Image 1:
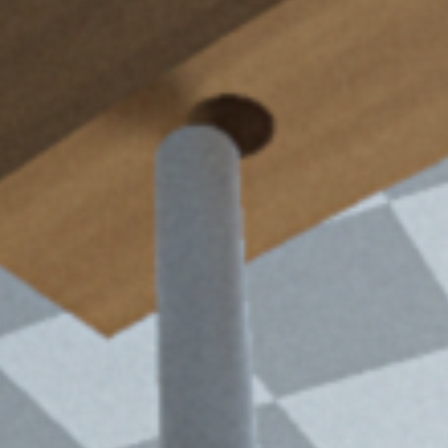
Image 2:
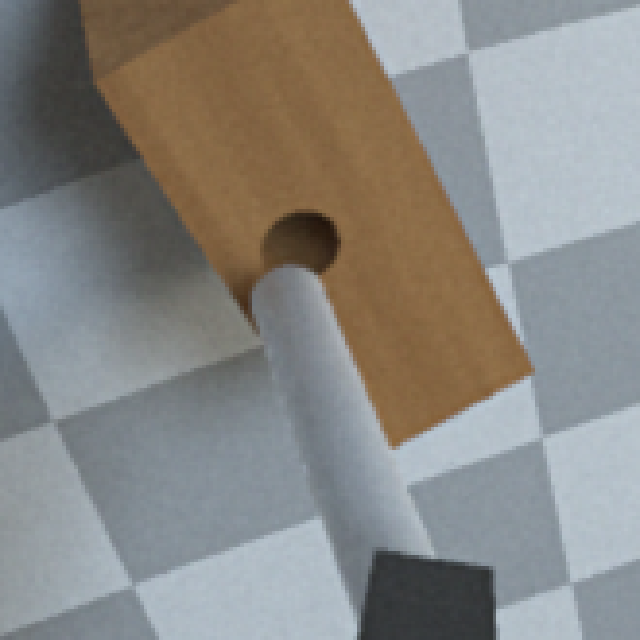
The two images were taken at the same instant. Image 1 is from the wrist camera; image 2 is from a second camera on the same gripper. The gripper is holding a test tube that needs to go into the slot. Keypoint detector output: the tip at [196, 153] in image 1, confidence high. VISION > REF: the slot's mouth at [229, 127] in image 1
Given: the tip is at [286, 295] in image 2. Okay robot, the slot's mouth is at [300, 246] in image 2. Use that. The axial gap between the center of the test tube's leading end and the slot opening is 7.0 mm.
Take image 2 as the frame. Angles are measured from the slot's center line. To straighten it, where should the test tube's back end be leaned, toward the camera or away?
It should be leaned away from the camera.

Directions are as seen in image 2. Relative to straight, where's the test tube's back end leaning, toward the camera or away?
It's leaning toward the camera.

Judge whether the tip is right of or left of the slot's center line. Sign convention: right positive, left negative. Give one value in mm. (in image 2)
-4.1

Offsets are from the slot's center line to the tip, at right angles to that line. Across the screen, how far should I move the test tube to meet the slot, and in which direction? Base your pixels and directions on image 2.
4.1 mm to the right

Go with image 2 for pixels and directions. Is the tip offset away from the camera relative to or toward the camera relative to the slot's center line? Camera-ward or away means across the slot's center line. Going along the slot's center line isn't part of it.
away

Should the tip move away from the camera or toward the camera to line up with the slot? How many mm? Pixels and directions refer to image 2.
toward, 1.7 mm

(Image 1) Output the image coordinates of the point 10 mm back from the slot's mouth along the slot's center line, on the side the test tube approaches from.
[226, 187]

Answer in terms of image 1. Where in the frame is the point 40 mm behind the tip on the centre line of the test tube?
[207, 430]

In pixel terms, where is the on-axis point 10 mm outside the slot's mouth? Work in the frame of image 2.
[316, 285]

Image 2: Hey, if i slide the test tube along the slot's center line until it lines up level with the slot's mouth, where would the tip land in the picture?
[276, 268]

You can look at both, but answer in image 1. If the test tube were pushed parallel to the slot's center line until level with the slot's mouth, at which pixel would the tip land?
[198, 111]
